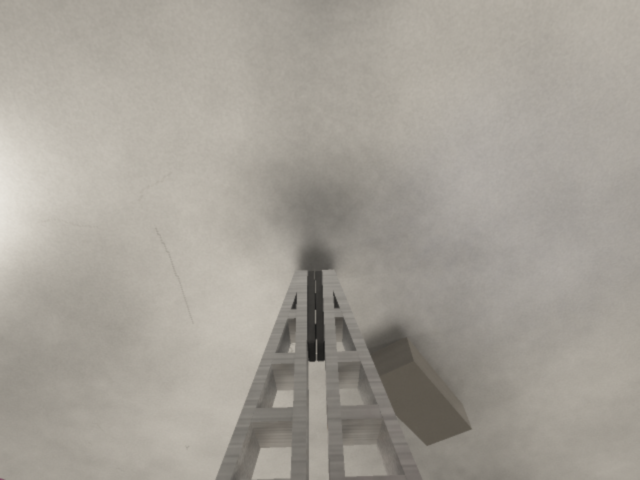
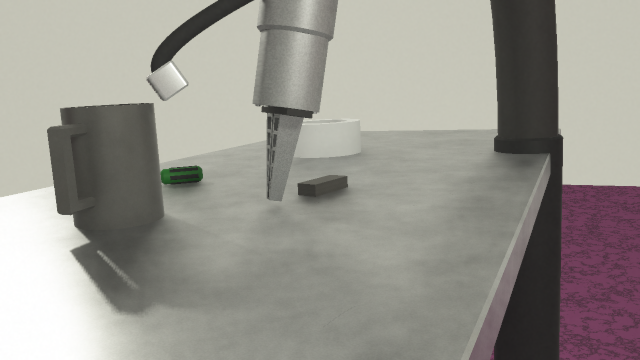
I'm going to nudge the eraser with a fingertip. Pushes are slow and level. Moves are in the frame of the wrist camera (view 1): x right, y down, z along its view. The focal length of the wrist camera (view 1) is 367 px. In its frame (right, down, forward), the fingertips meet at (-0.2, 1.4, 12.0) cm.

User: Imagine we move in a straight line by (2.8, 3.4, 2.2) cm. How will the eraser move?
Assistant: It slides along with almost no turn.

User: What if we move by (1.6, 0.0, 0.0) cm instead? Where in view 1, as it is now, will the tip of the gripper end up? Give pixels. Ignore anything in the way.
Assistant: (362, 281)

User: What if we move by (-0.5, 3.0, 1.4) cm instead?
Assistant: (301, 359)
